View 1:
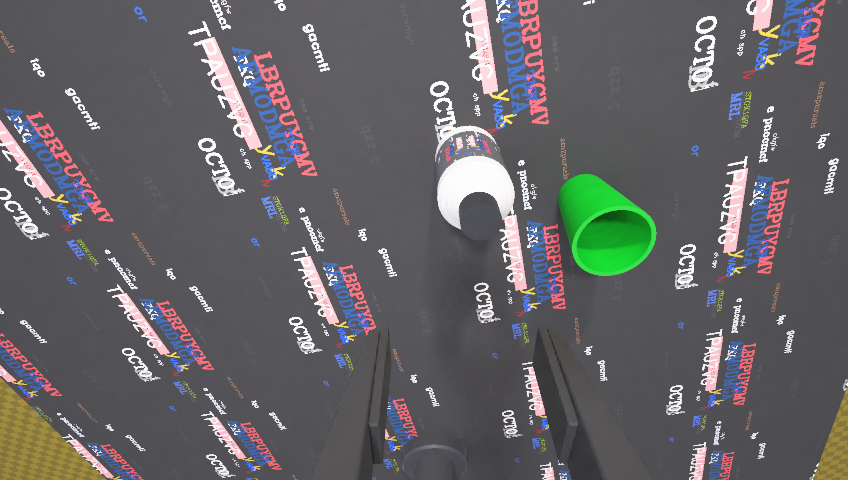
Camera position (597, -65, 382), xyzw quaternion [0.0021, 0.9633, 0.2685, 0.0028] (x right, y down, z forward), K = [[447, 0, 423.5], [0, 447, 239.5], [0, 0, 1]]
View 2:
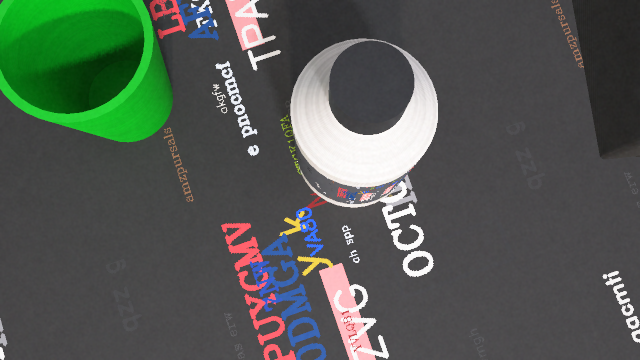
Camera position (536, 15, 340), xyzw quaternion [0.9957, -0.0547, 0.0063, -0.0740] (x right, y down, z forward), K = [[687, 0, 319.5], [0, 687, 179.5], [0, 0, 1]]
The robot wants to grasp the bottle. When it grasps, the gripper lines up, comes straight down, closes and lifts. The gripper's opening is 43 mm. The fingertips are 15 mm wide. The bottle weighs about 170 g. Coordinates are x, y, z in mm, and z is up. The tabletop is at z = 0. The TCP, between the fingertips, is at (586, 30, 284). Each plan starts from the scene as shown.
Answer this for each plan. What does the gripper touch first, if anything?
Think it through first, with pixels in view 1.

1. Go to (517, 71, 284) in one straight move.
Path of the gripper's tip: (462, 345) to (658, 432)
Height above the table: 284 mm to 284 mm
Nothing is in the way.
Answer: Nothing

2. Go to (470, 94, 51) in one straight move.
Path of the gripper's tip: (462, 345) to (581, 197)
Height above the table: 284 mm to 51 mm
After 231 mm, a finger hits the cup at (603, 209).
Answer: The cup

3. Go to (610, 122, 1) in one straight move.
Path of the gripper's tip: (462, 345) to (413, 201)
Height above the table: 284 mm to 1 mm
After 172 mm, a finger hits the bottle at (460, 221).
Answer: The bottle

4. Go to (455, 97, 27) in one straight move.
Path of the gripper's tip: (462, 345) to (590, 187)
Height above the table: 284 mm to 27 mm
After 232 mm, a finger hits the cup at (607, 208).
Answer: The cup
